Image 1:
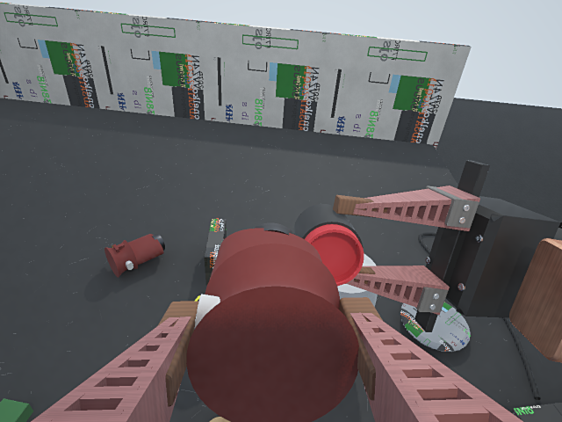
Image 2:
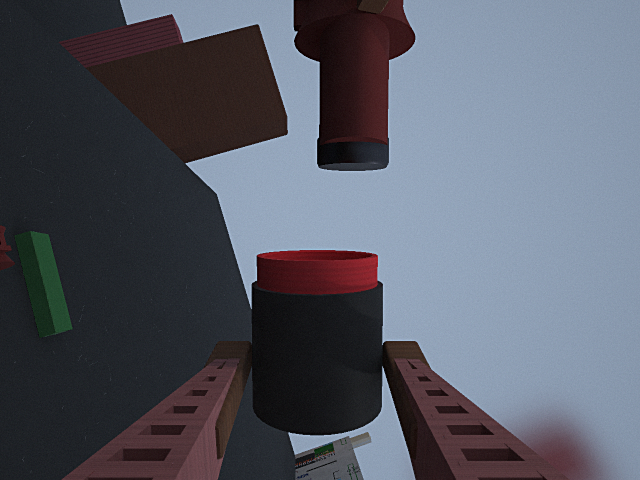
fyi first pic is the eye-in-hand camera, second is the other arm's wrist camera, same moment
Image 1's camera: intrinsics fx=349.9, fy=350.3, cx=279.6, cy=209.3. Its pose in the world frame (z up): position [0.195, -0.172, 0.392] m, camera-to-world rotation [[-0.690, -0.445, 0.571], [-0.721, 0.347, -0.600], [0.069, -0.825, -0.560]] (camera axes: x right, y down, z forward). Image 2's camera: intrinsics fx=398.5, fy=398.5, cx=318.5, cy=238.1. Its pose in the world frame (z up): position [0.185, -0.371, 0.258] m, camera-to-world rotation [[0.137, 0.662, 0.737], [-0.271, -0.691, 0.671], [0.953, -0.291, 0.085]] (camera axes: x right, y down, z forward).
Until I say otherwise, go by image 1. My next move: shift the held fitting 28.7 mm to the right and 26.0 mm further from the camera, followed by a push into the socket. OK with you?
Yes. It's already straight, so go ahead.
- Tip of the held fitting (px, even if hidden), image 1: [270, 249]
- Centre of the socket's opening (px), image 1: [332, 258]
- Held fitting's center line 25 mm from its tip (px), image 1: [271, 276]
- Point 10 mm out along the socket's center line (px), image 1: [336, 267]
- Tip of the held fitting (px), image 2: [352, 167]
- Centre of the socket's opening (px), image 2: [317, 254]
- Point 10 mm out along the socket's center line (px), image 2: [317, 219]
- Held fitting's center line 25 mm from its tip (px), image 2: [353, 99]
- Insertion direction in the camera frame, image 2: [0.00, 1.00, 0.05]
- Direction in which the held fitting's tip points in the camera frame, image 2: [-0.01, 1.00, 0.06]
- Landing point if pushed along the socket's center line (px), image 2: [352, 245]
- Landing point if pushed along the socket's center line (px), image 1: [270, 226]
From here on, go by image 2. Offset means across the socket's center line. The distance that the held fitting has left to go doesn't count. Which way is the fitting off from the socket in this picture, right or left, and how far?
Right, 11.3 mm
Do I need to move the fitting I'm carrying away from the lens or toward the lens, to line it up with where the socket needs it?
I need to move it toward the lens.
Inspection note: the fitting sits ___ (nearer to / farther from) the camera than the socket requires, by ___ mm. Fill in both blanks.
Farther from, 37.0 mm
